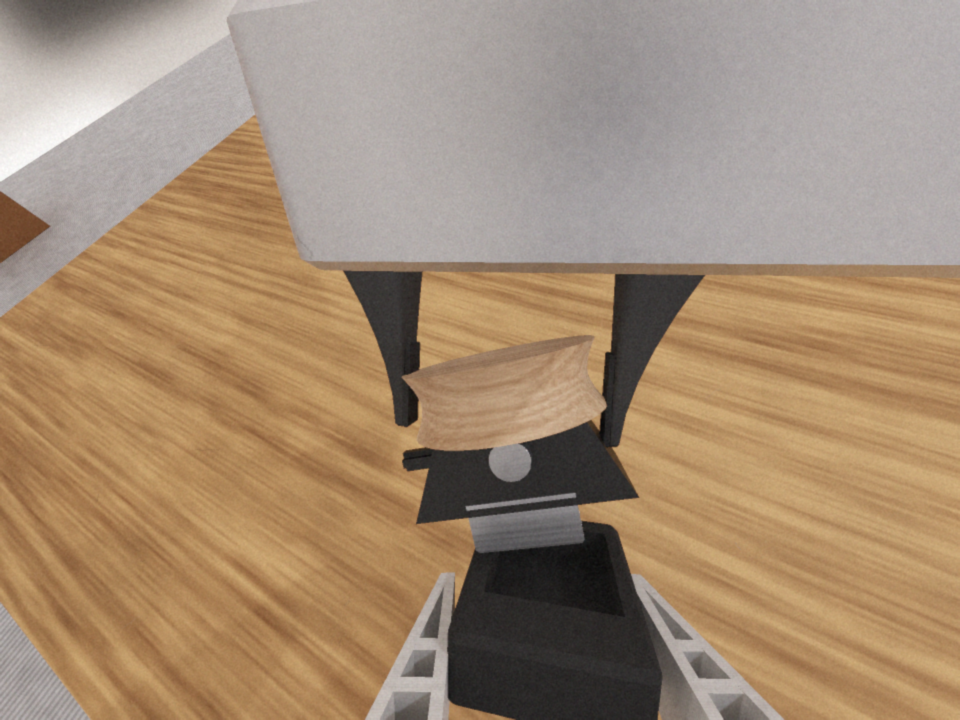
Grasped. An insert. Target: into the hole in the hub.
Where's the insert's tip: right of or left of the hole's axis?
Left
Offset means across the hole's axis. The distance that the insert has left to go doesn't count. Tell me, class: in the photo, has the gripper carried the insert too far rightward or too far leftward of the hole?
It has carried it too far leftward.
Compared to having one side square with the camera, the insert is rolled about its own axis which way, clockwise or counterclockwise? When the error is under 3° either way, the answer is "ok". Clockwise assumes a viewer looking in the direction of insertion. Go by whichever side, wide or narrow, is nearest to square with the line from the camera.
Clockwise
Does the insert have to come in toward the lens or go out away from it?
in
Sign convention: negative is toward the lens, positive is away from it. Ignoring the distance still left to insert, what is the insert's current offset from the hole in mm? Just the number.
7
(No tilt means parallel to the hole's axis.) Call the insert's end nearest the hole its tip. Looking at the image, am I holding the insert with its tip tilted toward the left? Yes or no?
No
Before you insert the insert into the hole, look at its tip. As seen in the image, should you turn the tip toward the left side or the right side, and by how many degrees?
The left side, 15 degrees
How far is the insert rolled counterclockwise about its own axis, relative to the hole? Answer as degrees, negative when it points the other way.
1
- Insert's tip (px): [531, 519]
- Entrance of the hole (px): [551, 559]
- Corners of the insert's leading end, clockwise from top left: [493, 502], [573, 492], [582, 542], [479, 553]
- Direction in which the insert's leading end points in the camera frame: [0.21, 0.97, 0.09]
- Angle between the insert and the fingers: 15°
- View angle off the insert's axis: 60°
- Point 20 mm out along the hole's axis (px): [556, 491]
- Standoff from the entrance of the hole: 7 mm
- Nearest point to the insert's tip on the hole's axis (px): [553, 536]
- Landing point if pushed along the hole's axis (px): [530, 540]
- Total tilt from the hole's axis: 15°
